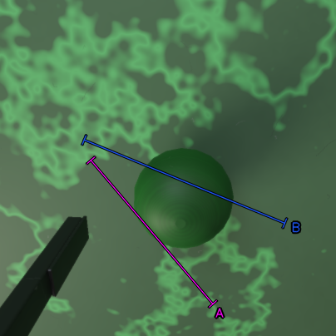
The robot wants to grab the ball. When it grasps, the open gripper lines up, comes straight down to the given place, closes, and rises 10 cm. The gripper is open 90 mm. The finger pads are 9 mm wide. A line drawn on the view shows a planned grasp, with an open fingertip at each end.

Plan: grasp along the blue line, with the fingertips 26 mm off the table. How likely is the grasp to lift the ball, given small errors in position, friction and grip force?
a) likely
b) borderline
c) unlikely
a
